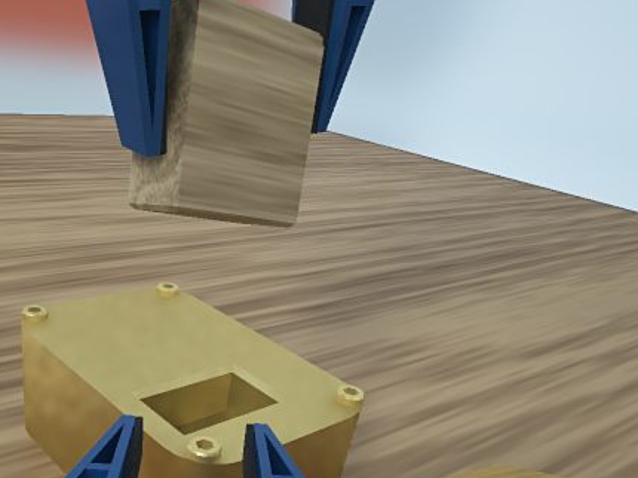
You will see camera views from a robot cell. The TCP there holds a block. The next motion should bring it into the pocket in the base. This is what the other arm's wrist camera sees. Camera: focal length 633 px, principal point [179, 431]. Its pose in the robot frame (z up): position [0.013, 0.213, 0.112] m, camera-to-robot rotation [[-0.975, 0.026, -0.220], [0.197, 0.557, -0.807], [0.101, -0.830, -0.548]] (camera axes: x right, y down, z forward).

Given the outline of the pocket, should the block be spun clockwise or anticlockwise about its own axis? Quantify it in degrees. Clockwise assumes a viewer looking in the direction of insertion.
anticlockwise, 4°
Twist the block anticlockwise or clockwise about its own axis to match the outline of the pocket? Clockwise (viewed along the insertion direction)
anticlockwise
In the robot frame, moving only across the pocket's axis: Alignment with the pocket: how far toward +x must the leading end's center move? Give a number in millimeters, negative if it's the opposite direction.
-6
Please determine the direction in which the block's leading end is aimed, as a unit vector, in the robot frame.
[0.07, 0.26, -0.96]
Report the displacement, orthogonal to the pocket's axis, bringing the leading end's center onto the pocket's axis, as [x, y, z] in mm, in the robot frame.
[-5.8, -3.7, 0.0]
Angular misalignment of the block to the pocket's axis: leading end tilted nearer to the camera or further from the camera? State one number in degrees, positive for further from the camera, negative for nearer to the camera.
-16
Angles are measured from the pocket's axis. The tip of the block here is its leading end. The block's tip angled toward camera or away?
toward
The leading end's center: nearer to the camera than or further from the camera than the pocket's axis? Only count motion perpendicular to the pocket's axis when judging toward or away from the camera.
nearer
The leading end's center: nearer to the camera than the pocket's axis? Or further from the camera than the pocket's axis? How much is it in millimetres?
nearer, 5 mm
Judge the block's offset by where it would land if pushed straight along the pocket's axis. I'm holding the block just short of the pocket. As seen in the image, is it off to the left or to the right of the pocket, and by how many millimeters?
To the left, 4 mm
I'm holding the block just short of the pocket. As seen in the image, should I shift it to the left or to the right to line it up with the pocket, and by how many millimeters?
To the right, 4 mm
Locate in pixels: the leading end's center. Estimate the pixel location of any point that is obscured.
[212, 218]
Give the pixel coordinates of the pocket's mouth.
[211, 395]
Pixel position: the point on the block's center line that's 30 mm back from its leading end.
[235, 26]
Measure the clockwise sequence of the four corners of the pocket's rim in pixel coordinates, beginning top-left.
[139, 393], [233, 366], [280, 397], [185, 430]
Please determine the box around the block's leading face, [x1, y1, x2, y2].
[134, 209, 288, 227]
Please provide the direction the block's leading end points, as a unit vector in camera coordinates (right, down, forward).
[-0.11, 0.95, 0.30]
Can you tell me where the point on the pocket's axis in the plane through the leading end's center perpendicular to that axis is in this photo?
[238, 214]
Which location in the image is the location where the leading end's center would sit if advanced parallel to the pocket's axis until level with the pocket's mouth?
[188, 405]
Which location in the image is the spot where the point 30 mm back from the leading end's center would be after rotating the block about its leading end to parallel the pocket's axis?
[238, 18]
